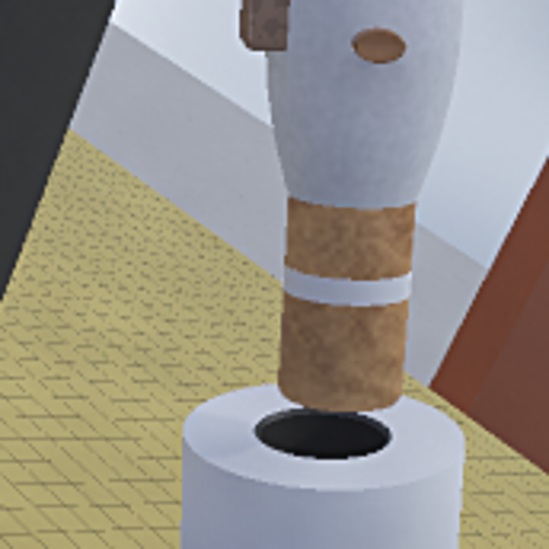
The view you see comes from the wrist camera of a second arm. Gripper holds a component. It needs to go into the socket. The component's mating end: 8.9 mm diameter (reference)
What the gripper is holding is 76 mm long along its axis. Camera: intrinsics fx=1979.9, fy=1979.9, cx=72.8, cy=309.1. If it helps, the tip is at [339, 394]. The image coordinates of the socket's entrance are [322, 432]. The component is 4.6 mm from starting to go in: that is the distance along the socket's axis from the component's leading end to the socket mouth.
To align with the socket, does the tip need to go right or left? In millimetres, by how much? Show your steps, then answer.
Tip at [339, 394], socket at [322, 432]
Gap along the axis ≈ 4.6 mm
Pushed straight in, it lands at [336, 453]
Its miss has a component of 14.7 px right
Scale that way ≈ 13.71 px/mm
Offset = 14.7 / 13.71 = 1.1 mm
=> left, 1.1 mm

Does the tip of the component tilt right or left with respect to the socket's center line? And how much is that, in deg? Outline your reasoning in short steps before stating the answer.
Tip at [339, 394]
20 mm back along its center line: [357, 118]
If it were straight, that would be at [351, 122]
The difference has a component of 5.0 px right
At about 14.64 px/mm, that's 5.0 / 14.64 = 0.3 mm
Its rear end leans asin(0.3 / 20) = 1° that way, so its tip points left
=> left, 1 deg

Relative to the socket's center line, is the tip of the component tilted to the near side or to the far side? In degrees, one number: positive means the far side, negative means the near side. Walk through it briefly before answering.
If it were straight, the component would be seen about 69° from end-on
It's seen about 73° from end-on
Its rear end leans 73 - 69 = 4° to the far side, so its tip points to the near side
=> -4

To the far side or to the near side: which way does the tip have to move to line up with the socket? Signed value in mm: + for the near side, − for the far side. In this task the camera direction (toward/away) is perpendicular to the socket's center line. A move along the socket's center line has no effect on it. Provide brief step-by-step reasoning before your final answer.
Tip at [339, 394], socket at [322, 432]
Gap along the axis ≈ 4.6 mm
Pushed straight in, it lands at [336, 453]
Its miss has a component of 20.4 px to the near side
Scale that way ≈ 5.22 px/mm
Offset = 20.4 / 5.22 = 3.9 mm
=> -3.9
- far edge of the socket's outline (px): [324, 409]
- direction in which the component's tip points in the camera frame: [-0.03, 0.97, 0.25]
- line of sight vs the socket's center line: 68 deg
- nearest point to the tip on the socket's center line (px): [325, 374]
